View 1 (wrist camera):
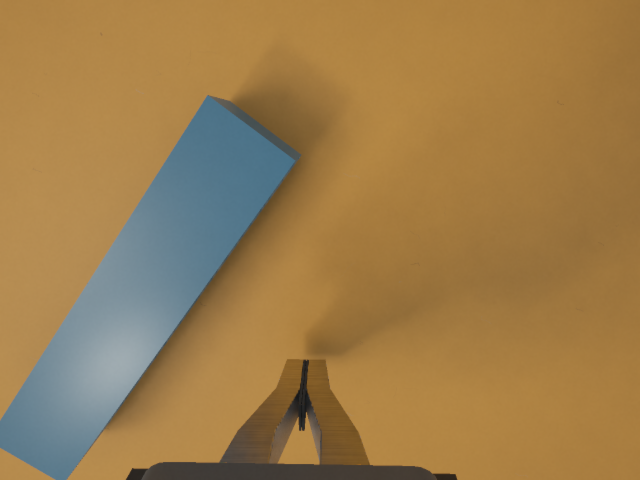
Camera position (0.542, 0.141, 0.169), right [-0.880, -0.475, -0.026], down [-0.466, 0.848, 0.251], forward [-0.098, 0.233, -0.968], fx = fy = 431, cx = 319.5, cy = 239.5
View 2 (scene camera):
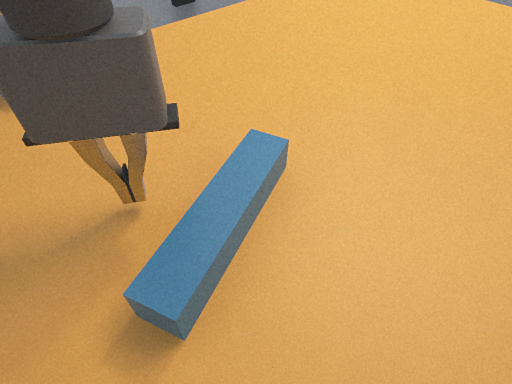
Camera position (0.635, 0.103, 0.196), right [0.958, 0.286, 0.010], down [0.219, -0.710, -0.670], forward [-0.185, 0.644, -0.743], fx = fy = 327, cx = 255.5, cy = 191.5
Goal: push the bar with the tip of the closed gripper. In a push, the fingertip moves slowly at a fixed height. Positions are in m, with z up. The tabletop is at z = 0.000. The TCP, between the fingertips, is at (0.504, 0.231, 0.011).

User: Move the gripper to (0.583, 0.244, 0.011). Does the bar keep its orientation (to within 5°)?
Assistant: No.
